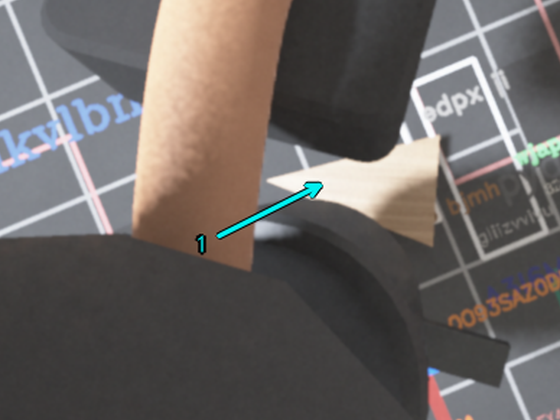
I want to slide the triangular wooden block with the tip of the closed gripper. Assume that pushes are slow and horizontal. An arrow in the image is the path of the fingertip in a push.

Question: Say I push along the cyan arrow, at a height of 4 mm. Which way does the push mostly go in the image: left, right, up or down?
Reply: right

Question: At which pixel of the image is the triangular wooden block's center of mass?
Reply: (380, 187)

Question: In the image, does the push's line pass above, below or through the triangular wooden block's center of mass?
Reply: Above it

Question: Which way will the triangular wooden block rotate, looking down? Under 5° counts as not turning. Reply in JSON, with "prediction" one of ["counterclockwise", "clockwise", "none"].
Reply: {"prediction": "clockwise"}
